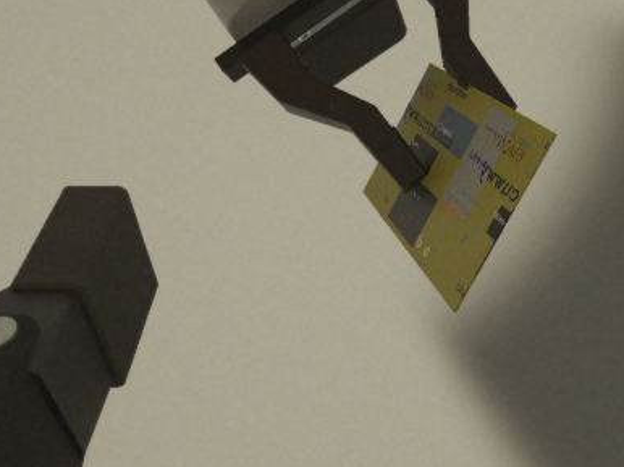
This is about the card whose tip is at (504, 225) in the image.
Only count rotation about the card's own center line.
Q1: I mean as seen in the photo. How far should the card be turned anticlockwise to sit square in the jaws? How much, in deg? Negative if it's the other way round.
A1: -29
